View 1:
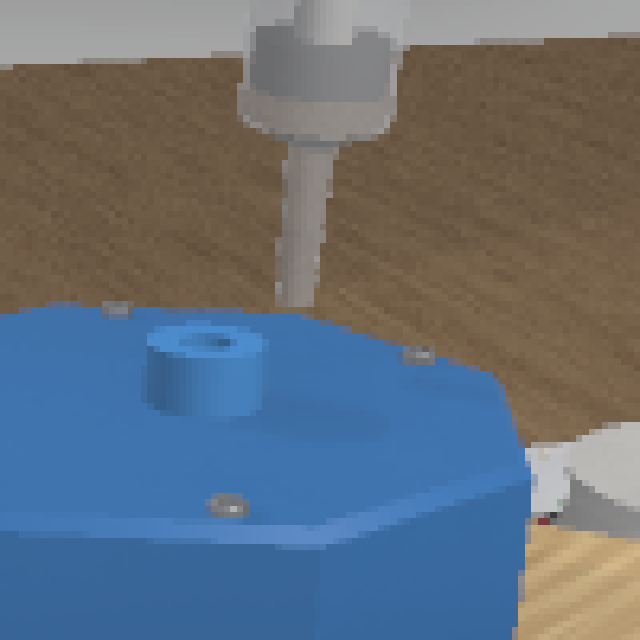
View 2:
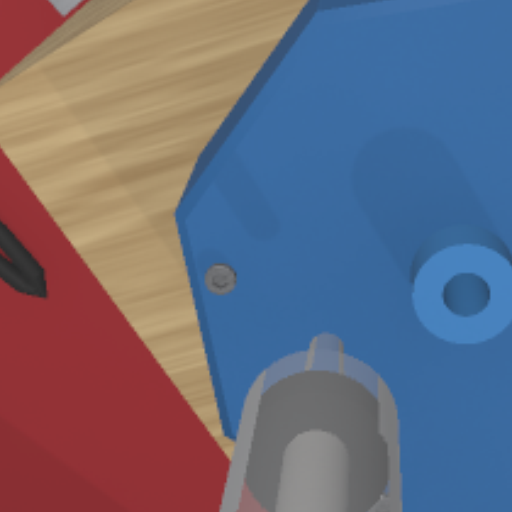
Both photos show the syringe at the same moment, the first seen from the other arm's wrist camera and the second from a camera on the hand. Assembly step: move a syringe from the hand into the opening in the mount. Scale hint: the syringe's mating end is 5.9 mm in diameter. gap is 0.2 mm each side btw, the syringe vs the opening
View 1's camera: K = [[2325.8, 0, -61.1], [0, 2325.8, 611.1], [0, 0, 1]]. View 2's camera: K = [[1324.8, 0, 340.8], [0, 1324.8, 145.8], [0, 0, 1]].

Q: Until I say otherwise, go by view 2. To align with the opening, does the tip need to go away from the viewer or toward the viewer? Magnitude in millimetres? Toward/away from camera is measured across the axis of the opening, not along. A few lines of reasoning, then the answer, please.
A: View 2: tip at (326, 349), opening at (466, 294)
View 1: tip at (294, 301), opening at (206, 341)
Let g be the gap along the axis, d the offset away from view 2's camera, and s the offset to the right in view 2
s ≈ -19.3 mm
In view 2 it looks 4.3 mm out along the axis: 0.4 g + 0.91 d + 0.12 s = 4.3
In view 1 it looks 5.4 mm out along the axis: 0.96 g + 0.22 d - 0.18 s = 5.4
Solving: g = 0.4 mm, d = 7.1 mm
Final answer: Toward, 7.1 mm
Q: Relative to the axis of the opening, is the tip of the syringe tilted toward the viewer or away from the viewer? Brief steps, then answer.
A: If it were straight, the syringe would be seen about 25° from end-on
It's seen about 22° from end-on
Its rear end leans 25 - 22 = 3° toward the viewer, so its tip points away from the viewer
Final answer: Away
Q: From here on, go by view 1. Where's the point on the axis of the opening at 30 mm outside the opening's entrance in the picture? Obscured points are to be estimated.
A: (220, 92)
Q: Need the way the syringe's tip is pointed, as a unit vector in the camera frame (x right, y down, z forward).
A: [-0.04, 0.89, 0.45]
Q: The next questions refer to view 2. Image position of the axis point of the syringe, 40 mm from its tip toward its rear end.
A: (313, 487)
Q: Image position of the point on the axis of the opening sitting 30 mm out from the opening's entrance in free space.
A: (484, 398)
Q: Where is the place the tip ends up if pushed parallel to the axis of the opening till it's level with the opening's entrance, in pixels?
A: (326, 347)
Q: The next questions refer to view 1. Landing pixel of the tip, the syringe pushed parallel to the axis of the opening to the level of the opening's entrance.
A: (293, 305)
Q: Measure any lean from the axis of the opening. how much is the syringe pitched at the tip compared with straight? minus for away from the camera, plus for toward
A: -3°
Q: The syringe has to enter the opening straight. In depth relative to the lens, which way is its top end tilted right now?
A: Toward the lens
